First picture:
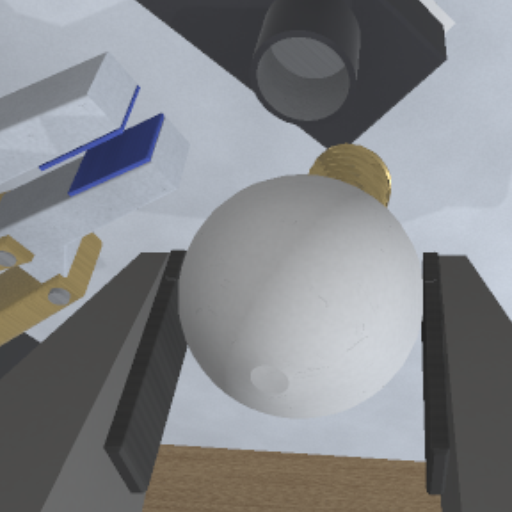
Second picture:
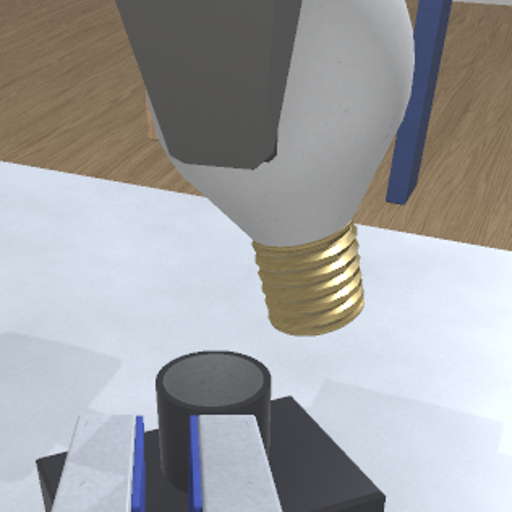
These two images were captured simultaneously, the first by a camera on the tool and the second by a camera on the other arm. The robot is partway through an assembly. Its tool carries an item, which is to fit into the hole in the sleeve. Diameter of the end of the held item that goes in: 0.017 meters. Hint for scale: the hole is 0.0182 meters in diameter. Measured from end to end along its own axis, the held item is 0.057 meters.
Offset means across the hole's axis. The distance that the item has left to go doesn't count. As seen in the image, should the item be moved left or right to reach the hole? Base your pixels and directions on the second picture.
Left
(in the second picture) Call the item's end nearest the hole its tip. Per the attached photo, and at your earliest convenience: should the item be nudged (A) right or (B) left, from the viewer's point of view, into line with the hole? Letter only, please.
B
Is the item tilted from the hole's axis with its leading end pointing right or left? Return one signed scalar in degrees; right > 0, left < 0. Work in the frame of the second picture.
12
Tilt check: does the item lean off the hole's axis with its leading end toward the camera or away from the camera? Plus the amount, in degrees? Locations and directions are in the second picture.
4° away
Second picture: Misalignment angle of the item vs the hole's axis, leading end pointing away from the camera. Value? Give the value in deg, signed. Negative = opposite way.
4
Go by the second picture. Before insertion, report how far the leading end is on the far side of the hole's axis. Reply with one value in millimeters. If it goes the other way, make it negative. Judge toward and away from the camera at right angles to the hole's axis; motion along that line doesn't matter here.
4.0
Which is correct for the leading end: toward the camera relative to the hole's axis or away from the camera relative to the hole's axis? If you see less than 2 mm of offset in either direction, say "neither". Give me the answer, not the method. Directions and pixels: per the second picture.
away
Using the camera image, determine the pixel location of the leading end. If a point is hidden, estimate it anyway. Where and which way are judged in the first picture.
(352, 180)
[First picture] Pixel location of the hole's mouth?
(303, 80)
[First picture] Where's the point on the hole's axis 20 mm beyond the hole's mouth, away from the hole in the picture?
(292, 139)
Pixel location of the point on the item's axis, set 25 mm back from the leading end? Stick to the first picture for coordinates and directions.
(324, 247)
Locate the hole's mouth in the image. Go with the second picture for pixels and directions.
(213, 378)
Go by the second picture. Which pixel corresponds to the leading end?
(316, 311)
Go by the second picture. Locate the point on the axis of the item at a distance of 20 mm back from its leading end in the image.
(298, 202)
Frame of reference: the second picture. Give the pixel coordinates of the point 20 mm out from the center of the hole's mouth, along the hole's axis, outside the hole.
(211, 275)
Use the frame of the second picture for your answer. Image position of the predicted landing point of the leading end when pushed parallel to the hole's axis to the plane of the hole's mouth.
(312, 368)
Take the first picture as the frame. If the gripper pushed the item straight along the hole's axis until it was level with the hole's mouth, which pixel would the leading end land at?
(354, 146)
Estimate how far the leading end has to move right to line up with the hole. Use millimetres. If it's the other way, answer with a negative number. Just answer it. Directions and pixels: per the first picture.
-12.2
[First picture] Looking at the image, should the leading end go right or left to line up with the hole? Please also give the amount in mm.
12.2 mm left
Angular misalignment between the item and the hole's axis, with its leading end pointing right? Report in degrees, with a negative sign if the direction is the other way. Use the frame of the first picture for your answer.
10
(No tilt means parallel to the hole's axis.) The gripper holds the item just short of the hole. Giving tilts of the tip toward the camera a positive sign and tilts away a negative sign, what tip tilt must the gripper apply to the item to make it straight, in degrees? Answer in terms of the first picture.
+8°
